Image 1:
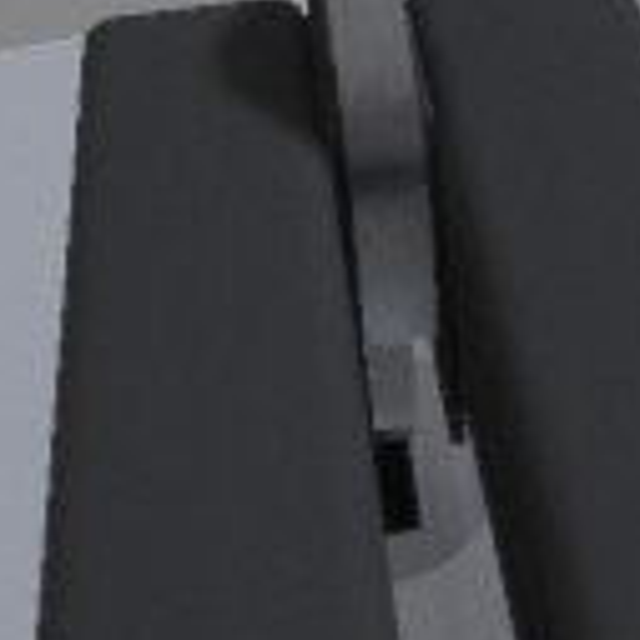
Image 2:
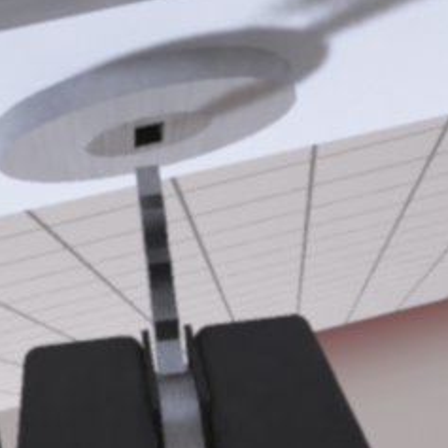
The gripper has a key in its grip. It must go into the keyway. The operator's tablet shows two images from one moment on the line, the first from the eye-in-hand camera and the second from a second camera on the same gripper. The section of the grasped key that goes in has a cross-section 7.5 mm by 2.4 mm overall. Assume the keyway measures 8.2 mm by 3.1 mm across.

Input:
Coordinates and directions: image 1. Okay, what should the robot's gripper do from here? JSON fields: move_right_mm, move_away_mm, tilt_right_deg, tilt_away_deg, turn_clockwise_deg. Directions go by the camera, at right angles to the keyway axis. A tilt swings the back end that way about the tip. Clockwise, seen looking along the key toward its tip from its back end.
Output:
{"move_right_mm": -1.0, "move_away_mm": -0.7, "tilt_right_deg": -6, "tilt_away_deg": 1, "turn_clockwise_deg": 0}
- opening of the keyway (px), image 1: [385, 464]
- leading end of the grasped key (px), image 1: [391, 421]
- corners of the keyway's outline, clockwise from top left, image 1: [350, 402], [402, 392], [422, 529], [367, 539]
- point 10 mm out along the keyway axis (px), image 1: [360, 379]
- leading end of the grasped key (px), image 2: [146, 168]
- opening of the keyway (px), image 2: [148, 134]
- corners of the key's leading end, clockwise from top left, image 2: [135, 167], [158, 164], [158, 169], [135, 172]
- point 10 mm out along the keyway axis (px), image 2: [171, 229]
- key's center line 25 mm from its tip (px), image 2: [177, 423]
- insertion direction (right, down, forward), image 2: [-0.23, -0.91, 0.34]
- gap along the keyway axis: 3 mm
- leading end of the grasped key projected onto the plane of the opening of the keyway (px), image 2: [139, 138]
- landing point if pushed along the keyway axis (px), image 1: [399, 447]
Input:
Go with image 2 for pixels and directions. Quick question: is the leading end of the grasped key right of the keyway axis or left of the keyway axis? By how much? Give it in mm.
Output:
left, 1 mm
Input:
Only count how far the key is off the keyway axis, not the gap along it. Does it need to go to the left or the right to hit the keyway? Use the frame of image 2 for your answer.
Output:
right
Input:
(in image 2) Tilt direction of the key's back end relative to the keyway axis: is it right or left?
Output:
left
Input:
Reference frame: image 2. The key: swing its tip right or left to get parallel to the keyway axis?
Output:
left
